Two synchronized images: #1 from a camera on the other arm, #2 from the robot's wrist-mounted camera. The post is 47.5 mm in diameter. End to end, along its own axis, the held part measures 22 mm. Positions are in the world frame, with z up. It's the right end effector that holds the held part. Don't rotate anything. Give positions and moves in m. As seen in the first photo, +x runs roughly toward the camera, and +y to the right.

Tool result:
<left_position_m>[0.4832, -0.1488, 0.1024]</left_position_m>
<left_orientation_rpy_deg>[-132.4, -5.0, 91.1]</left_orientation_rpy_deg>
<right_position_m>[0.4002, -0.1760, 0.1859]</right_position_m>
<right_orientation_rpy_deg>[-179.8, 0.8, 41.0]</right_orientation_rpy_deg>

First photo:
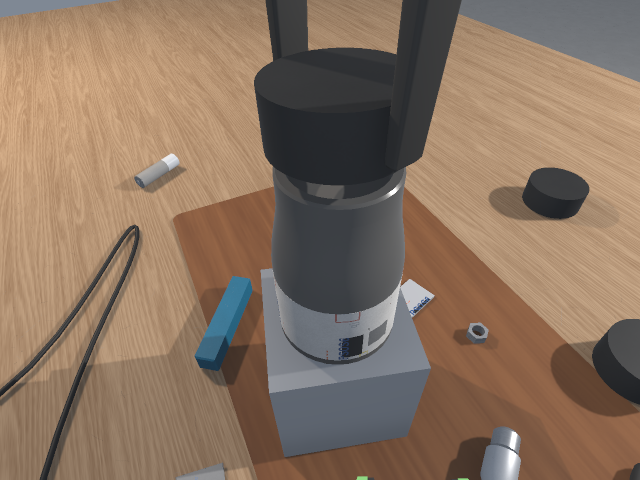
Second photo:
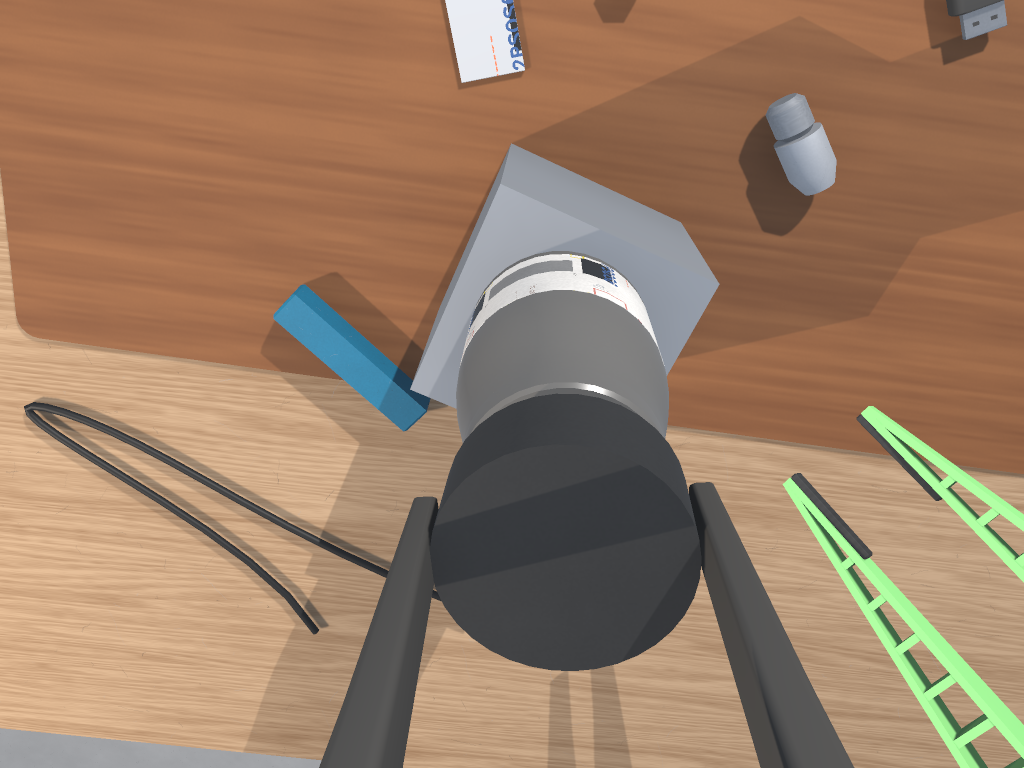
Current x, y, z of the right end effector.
[0.4002, -0.1760, 0.1859]
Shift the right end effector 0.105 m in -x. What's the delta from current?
[-0.1050, 0.0000, 0.0000]
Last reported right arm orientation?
[-179.8, 0.8, 41.0]
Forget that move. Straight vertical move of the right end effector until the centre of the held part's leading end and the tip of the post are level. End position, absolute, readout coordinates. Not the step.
[0.4002, -0.1760, 0.1770]
